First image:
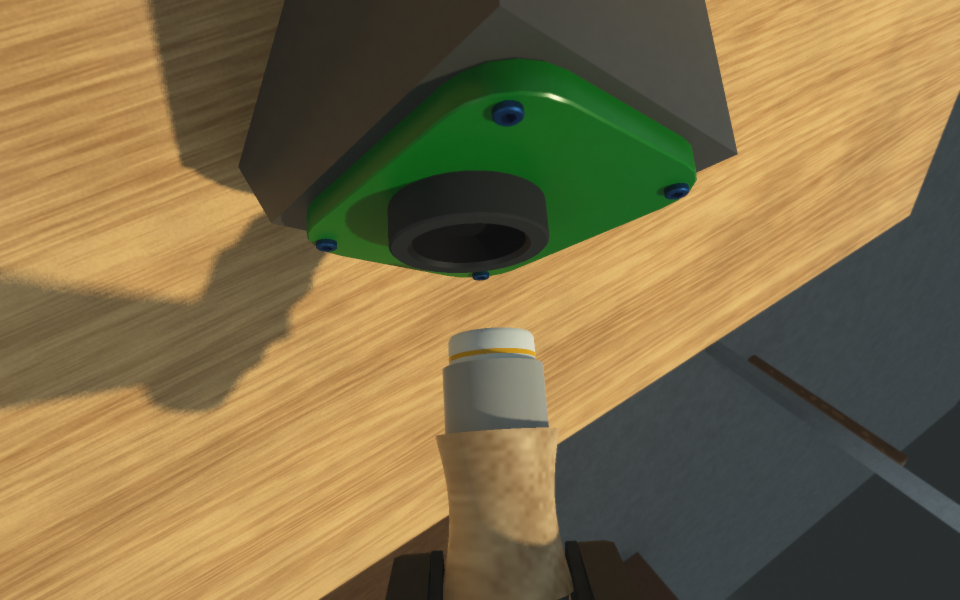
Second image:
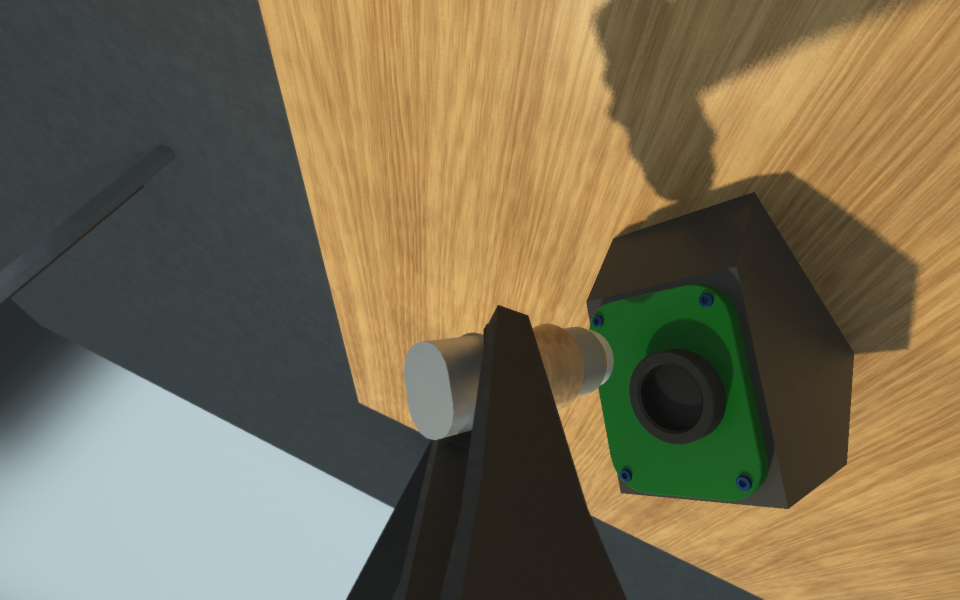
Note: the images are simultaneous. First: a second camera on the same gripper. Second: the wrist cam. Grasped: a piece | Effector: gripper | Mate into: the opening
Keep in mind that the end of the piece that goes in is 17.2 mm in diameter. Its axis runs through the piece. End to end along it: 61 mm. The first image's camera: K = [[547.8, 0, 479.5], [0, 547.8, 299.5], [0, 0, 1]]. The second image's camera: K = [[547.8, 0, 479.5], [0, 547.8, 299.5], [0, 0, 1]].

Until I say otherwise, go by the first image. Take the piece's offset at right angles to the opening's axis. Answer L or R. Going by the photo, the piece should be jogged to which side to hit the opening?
L
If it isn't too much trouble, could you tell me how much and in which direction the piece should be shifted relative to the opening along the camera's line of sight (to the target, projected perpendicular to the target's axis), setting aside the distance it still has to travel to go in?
21.9 mm toward the camera
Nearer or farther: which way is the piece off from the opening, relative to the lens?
Farther
